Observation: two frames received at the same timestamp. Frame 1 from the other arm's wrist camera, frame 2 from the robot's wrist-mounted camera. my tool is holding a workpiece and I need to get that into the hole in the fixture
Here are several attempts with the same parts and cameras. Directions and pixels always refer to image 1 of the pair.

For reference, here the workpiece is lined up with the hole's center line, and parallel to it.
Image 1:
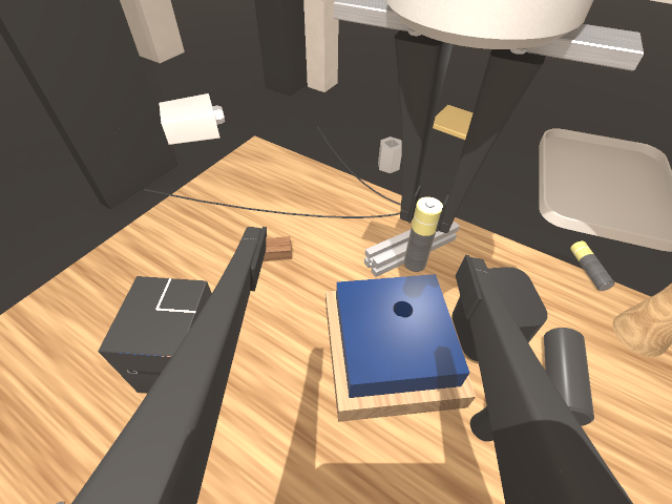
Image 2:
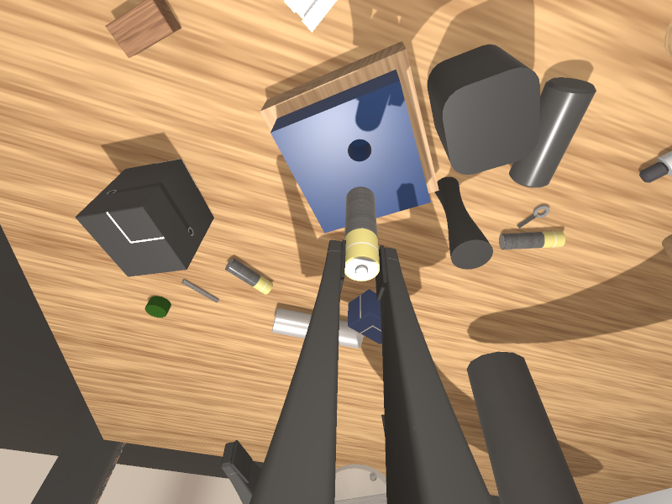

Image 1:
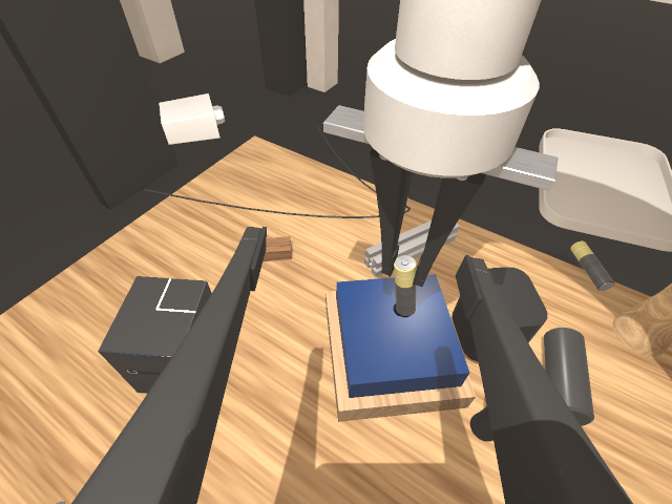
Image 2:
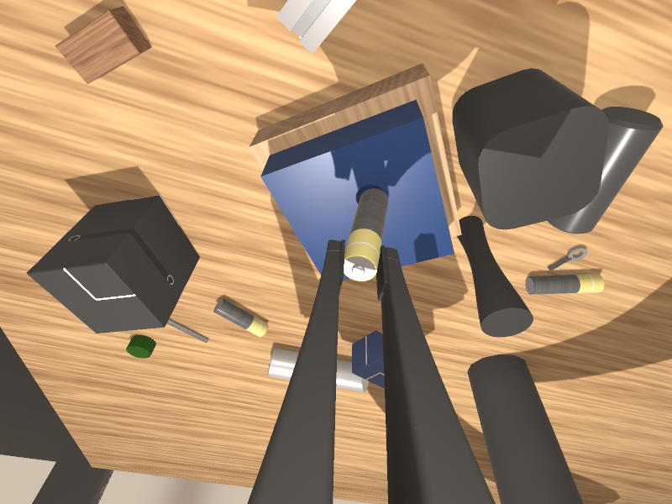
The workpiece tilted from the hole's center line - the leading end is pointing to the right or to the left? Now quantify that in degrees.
9 deg right
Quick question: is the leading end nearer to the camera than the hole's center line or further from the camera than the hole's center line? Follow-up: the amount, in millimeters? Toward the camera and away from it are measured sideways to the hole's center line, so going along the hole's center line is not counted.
0.1 mm nearer
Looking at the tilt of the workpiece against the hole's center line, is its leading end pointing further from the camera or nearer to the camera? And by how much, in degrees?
0 deg
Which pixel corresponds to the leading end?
(406, 308)
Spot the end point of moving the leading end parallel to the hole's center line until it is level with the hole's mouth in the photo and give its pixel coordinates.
(405, 310)

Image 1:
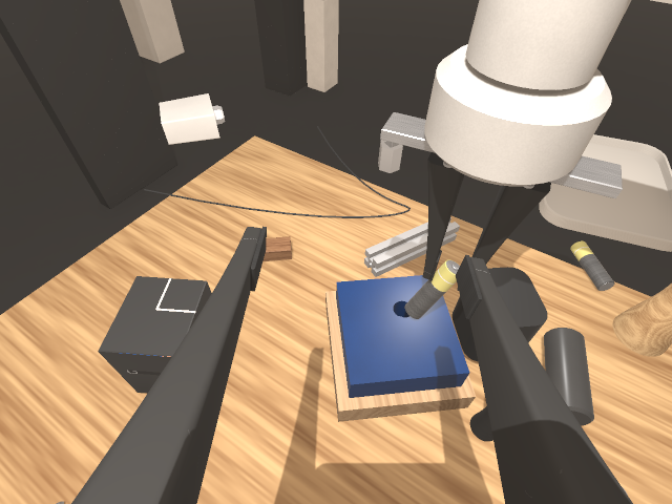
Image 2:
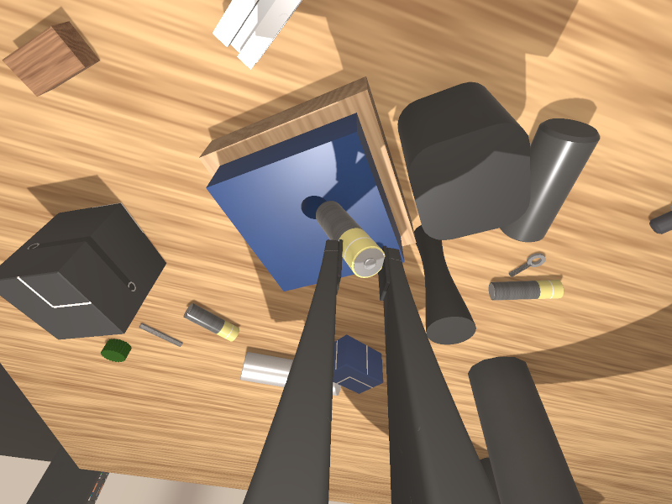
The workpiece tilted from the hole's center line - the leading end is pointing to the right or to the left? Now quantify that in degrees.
21 deg left
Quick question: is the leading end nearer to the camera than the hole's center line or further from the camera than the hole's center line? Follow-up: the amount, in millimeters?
1.0 mm nearer
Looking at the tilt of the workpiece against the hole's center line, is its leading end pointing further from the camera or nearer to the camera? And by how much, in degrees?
14 deg nearer
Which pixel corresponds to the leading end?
(413, 311)
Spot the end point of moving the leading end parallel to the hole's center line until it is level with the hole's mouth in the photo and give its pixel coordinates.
(412, 313)

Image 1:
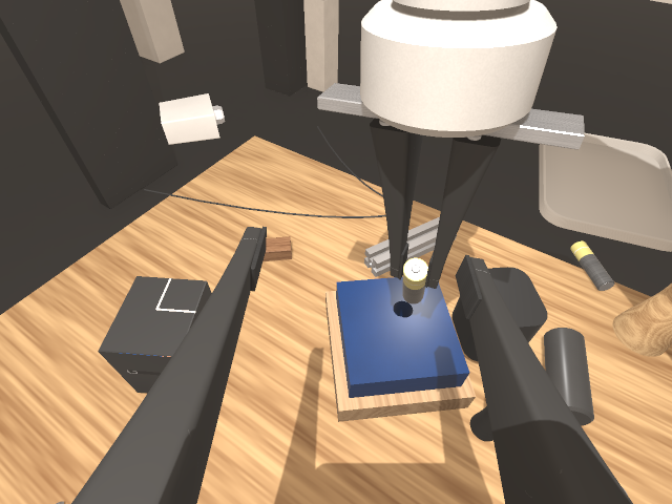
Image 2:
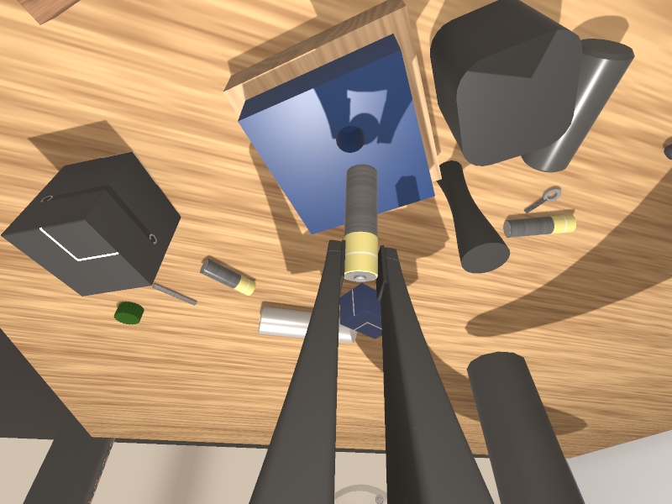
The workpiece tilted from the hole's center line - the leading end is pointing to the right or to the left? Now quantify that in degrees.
3 deg right
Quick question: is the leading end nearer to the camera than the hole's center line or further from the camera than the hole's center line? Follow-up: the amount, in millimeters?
2.6 mm nearer
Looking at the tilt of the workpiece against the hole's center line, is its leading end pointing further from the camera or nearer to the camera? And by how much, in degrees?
20 deg further
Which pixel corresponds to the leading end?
(413, 294)
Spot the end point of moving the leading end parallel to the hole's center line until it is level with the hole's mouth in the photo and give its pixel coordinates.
(407, 313)

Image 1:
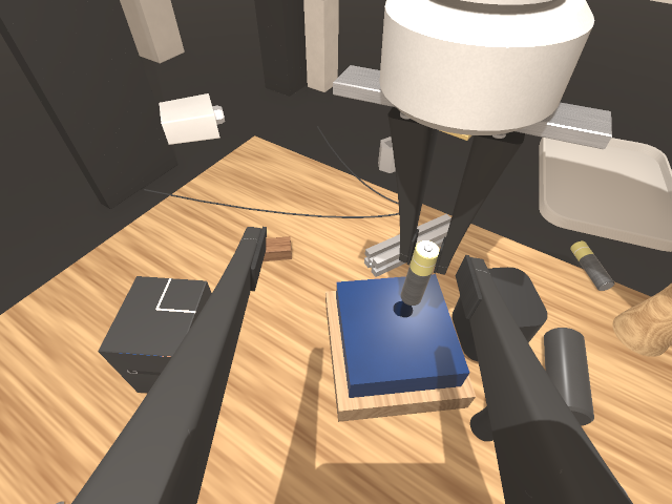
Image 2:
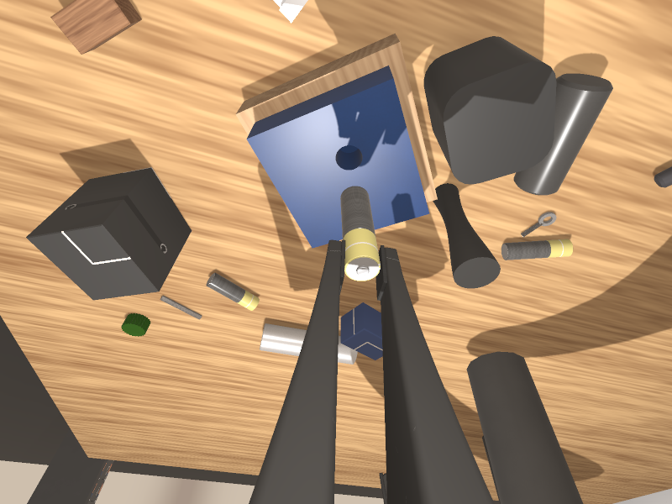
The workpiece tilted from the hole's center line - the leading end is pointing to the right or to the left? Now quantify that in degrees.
2 deg left
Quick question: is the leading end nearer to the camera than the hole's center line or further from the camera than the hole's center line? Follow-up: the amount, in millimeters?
7.3 mm nearer
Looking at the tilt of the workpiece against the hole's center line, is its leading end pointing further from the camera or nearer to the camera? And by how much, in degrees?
0 deg
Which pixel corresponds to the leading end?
(410, 297)
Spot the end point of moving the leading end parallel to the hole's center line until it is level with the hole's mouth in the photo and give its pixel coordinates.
(405, 318)
